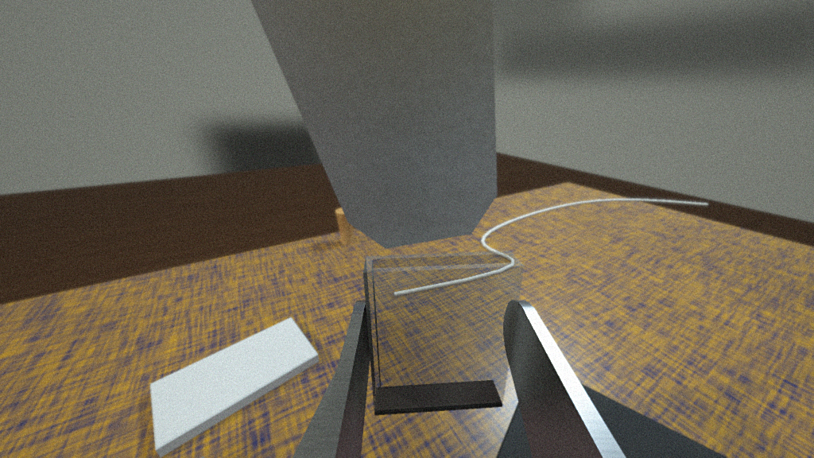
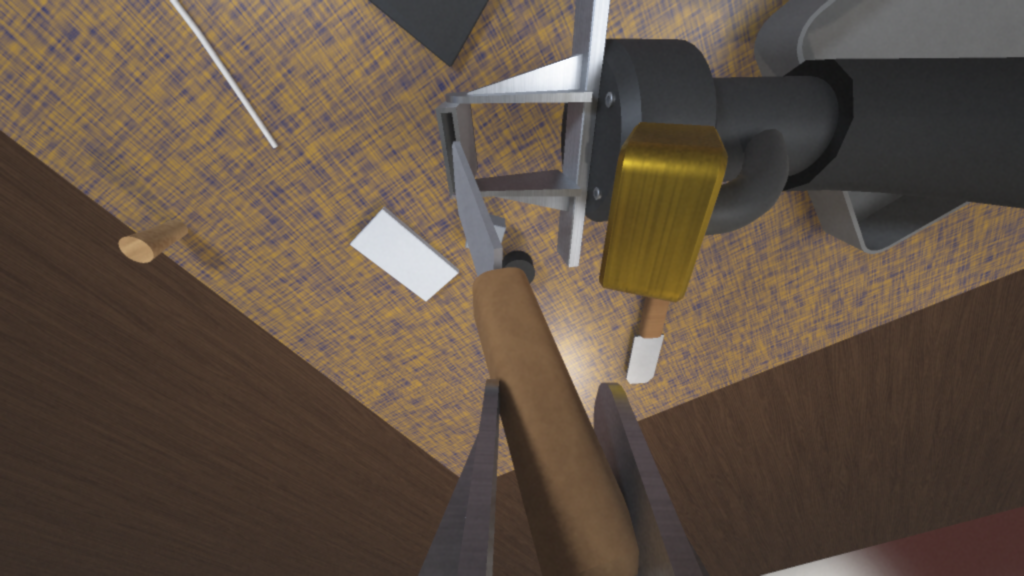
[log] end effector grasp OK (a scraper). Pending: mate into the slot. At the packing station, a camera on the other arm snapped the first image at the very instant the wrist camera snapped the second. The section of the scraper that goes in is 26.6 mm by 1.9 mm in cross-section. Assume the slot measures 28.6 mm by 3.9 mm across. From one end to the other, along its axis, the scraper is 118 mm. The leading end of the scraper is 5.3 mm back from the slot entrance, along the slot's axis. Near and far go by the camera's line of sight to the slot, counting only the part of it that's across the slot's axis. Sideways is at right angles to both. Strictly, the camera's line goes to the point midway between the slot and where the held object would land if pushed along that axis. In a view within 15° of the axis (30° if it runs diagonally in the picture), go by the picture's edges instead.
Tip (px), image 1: [427, 239]
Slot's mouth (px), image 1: [441, 260]
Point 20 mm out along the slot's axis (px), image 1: [445, 162]
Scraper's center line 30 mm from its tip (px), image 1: [388, 68]
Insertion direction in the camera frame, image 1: [0.01, 0.93, 0.36]
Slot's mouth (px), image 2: [452, 156]
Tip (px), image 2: [455, 169]
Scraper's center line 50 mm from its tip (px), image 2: [486, 260]
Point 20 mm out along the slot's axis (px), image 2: [443, 172]
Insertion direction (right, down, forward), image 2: [0.02, -0.57, 0.82]
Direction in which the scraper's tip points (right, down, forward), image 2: [-0.27, -0.70, 0.66]
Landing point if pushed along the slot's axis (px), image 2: [457, 164]
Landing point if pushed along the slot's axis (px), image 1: [427, 264]
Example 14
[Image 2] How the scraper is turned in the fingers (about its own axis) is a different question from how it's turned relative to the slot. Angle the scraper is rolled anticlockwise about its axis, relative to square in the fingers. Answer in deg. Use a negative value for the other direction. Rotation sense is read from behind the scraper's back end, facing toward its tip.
-1.7
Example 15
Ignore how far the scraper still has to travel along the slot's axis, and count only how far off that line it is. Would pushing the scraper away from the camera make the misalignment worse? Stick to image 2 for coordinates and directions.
Yes
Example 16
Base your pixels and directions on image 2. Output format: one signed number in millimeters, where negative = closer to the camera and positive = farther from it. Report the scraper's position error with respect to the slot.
2
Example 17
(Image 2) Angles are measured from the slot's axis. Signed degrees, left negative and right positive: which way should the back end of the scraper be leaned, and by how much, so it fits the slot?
-20.4°
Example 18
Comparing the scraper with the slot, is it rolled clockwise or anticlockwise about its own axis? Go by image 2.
Clockwise
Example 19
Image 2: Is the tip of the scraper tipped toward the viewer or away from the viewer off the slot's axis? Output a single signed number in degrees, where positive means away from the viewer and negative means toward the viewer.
-0.5
